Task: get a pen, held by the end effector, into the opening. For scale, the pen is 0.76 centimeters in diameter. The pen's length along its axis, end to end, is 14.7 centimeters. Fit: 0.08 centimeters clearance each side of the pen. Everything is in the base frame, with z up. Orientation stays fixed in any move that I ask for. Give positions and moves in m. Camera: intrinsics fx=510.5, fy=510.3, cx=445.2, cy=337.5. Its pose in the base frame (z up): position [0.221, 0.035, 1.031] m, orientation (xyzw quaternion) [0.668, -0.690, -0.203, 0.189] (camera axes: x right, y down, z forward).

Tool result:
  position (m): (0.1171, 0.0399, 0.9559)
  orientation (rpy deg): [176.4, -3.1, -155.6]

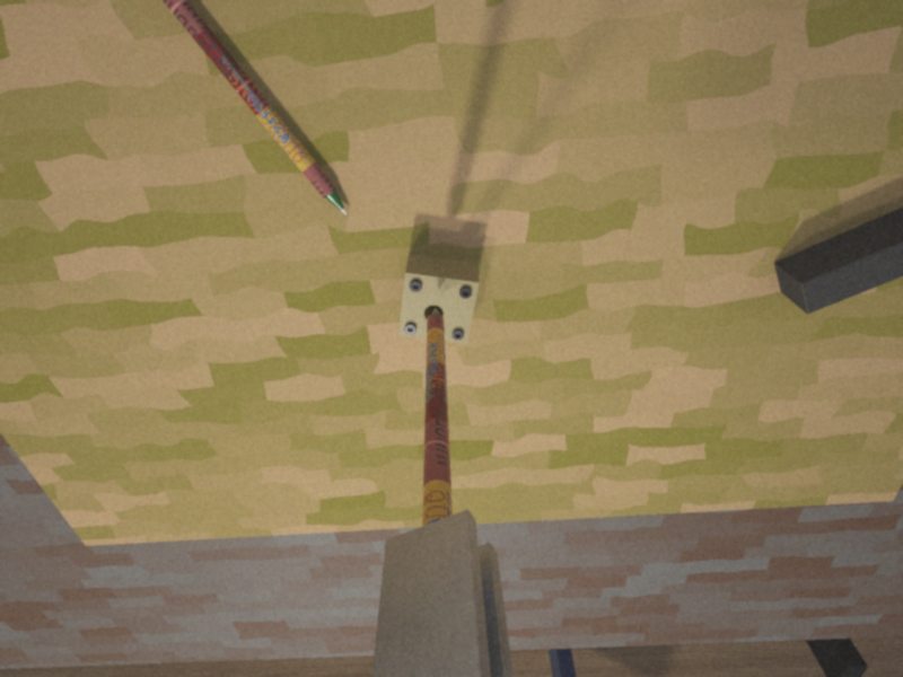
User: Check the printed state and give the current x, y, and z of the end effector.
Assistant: (0.1171, 0.0399, 0.9559)

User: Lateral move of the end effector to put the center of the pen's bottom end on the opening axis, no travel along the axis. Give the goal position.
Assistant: (0.1107, 0.0412, 0.9559)
